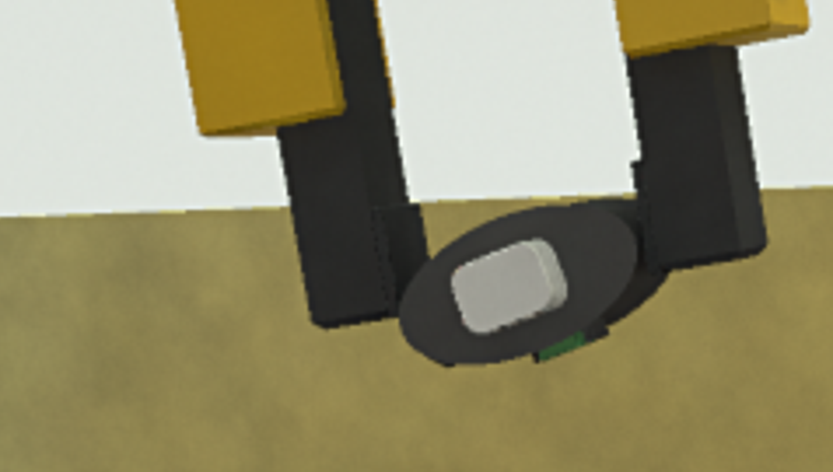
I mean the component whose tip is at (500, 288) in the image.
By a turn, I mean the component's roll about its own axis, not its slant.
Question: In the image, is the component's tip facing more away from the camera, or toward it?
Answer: Toward

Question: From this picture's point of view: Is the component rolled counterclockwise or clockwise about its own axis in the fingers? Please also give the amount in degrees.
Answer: Counterclockwise, 12°

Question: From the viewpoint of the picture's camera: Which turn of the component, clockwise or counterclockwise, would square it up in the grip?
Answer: Clockwise
